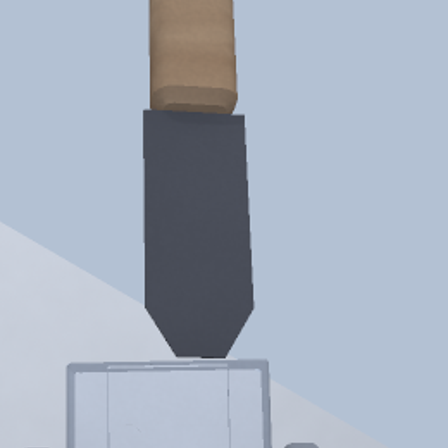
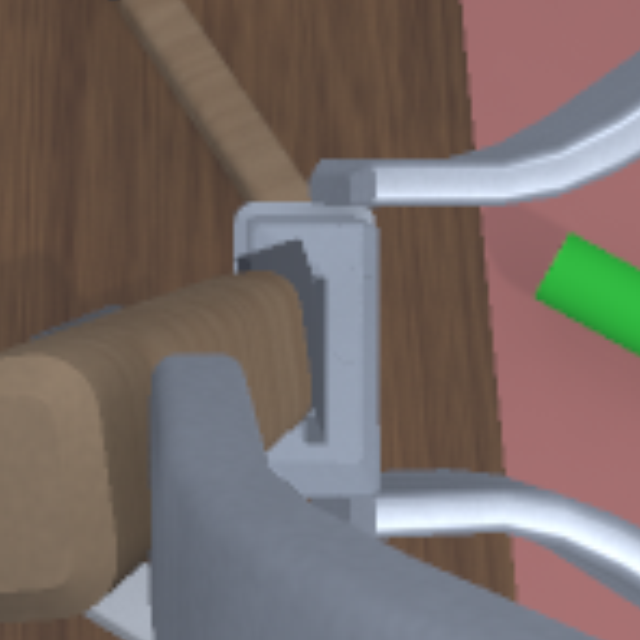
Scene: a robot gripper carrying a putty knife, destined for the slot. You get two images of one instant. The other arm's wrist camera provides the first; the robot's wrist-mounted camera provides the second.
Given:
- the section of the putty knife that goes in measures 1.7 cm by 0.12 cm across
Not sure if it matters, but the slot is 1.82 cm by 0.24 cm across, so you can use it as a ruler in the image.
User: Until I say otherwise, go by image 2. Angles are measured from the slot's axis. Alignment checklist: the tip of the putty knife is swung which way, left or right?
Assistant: right
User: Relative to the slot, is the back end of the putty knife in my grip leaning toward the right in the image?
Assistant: No
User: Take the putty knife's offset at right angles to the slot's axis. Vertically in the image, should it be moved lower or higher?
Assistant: Lower
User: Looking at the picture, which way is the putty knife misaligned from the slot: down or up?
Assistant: Up
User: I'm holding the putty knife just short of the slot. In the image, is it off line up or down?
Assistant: up
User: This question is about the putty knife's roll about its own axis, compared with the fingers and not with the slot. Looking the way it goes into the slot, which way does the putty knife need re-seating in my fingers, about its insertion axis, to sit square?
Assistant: Clockwise
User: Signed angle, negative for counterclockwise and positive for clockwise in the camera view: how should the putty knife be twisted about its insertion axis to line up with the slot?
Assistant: 8°
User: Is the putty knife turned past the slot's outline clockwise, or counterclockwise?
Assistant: counterclockwise
